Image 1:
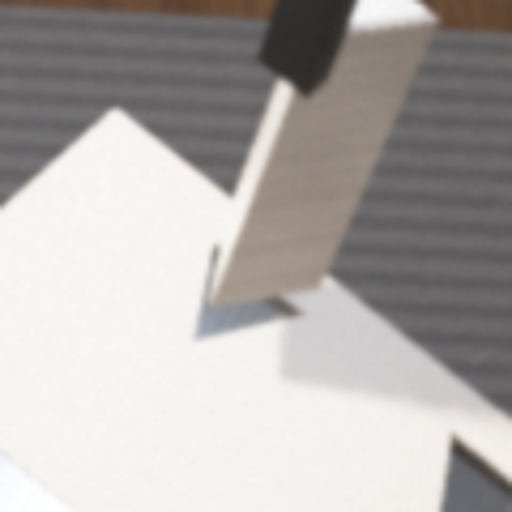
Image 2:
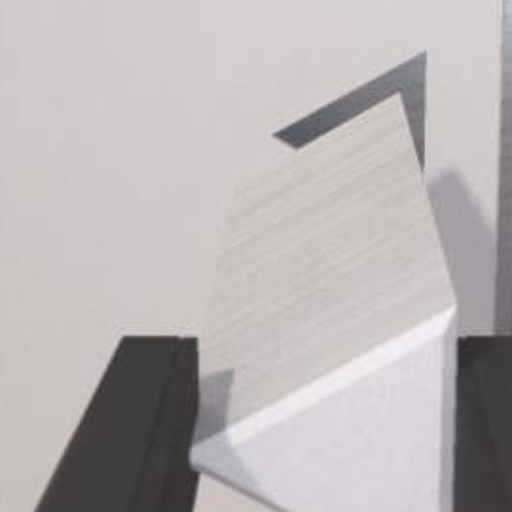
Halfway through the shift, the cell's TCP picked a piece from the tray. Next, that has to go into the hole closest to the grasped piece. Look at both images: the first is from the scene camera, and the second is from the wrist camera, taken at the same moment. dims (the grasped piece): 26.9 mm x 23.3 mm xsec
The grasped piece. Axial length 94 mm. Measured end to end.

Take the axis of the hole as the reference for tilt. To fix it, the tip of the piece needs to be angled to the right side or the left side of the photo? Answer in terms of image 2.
It needs to be angled to the right side.

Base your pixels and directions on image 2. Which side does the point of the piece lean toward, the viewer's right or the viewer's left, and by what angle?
The viewer's left, 9°

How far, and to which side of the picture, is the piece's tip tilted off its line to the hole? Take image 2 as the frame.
9° to the left

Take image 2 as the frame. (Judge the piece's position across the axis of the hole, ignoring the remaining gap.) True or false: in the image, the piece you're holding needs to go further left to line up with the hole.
False

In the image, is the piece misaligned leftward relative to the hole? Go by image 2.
Yes

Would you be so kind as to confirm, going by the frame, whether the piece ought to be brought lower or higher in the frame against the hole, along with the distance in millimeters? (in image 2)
Higher, 3 mm

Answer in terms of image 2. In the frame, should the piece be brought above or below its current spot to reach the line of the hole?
Above

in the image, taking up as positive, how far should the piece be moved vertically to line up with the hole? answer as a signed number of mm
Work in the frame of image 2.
+3 mm
